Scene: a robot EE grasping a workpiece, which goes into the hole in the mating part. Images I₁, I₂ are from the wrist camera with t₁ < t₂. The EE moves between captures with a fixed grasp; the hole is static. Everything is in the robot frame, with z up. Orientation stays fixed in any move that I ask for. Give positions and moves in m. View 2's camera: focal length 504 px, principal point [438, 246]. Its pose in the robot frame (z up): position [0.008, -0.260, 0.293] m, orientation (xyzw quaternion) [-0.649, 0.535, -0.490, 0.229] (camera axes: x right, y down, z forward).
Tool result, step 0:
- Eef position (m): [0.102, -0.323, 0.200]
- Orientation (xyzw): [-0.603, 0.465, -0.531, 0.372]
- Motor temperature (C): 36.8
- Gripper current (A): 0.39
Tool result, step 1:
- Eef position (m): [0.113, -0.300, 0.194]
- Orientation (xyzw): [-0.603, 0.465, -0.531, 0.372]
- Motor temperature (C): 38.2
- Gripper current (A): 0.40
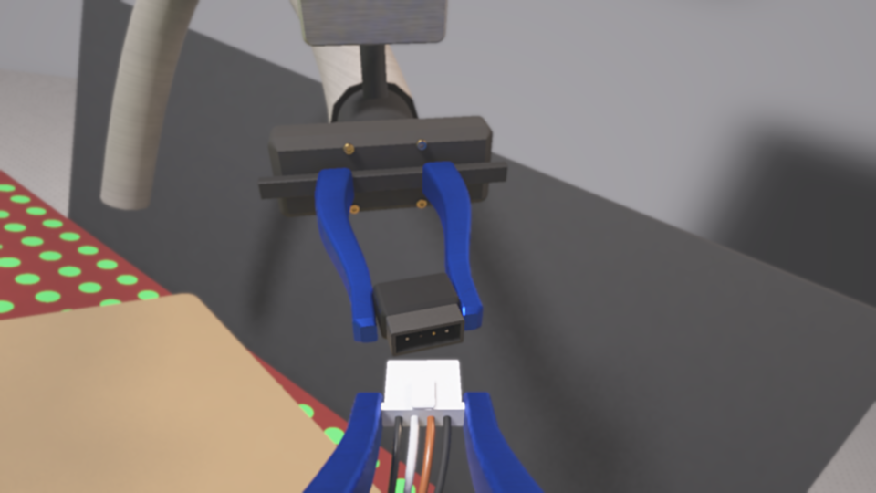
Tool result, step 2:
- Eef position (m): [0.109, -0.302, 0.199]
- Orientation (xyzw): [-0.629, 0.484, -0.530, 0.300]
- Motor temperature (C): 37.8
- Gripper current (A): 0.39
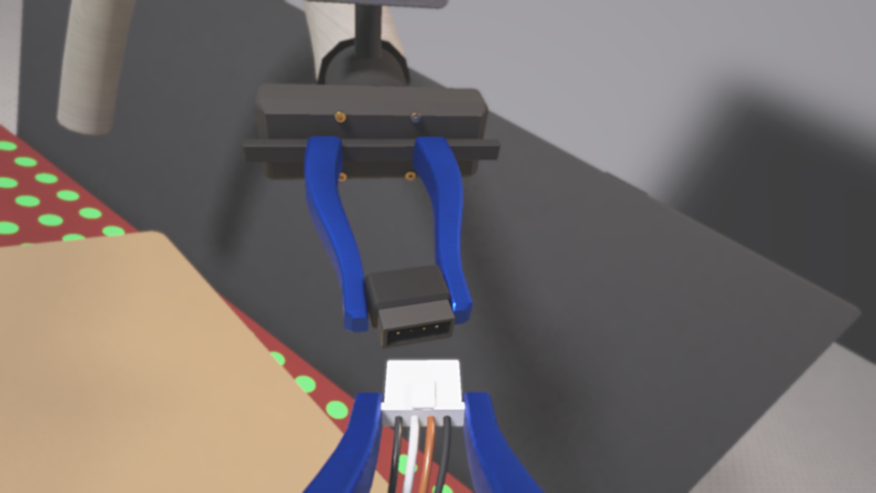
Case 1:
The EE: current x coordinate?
0.109 m
